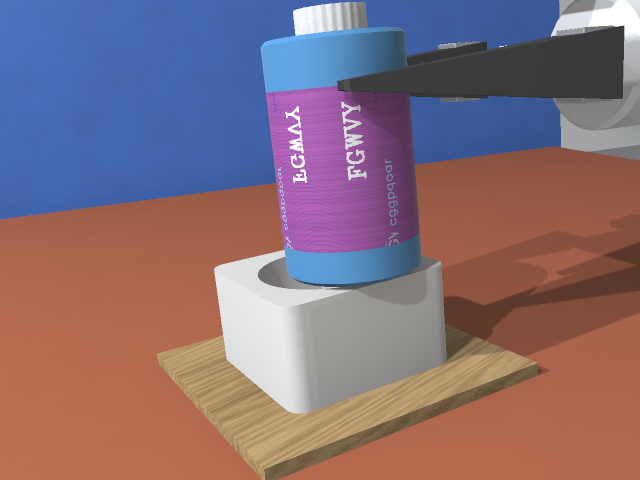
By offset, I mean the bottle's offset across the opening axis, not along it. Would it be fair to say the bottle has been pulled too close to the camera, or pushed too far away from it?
pulled
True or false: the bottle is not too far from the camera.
True
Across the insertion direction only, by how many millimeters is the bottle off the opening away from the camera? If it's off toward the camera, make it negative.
-10.9 mm
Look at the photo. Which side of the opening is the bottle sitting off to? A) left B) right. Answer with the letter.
B
